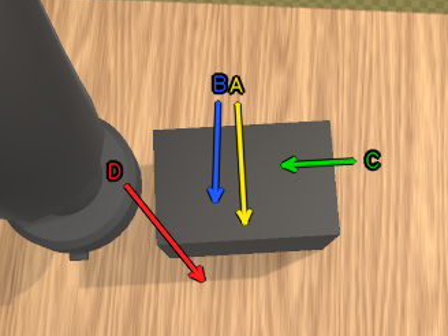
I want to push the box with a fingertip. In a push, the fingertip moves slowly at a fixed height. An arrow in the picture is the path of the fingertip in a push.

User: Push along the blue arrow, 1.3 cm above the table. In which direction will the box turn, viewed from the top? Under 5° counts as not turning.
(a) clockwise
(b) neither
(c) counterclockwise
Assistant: c
